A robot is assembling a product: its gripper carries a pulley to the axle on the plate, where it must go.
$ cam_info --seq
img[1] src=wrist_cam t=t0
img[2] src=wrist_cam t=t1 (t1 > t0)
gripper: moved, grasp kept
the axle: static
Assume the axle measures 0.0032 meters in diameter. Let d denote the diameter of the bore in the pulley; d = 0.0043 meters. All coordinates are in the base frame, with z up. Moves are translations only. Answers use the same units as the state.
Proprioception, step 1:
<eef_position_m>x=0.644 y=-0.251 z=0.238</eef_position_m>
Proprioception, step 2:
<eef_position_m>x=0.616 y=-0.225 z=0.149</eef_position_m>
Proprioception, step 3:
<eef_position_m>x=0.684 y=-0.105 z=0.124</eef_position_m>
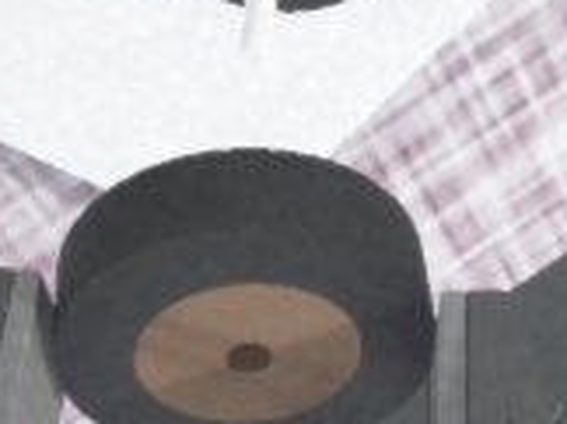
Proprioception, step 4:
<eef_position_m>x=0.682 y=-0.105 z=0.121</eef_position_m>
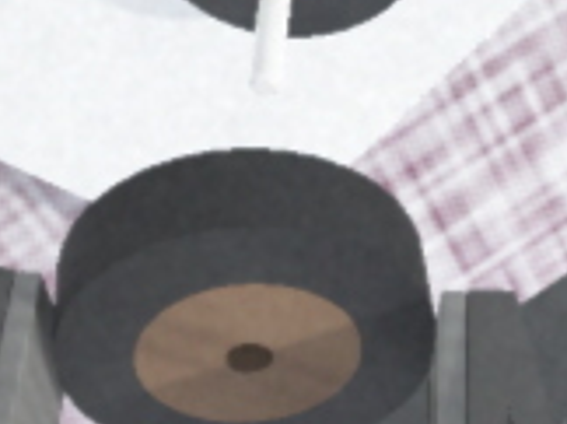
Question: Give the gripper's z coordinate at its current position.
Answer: 0.121 m

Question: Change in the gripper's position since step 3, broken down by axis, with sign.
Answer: x=-0.002 y=0.000 z=-0.003

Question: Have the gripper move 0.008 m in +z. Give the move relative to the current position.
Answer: x=0.000 y=0.000 z=0.008
